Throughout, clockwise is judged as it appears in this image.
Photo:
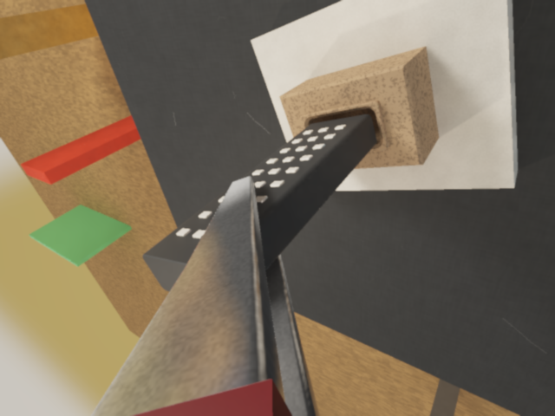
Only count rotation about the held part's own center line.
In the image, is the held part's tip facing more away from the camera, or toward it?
Away
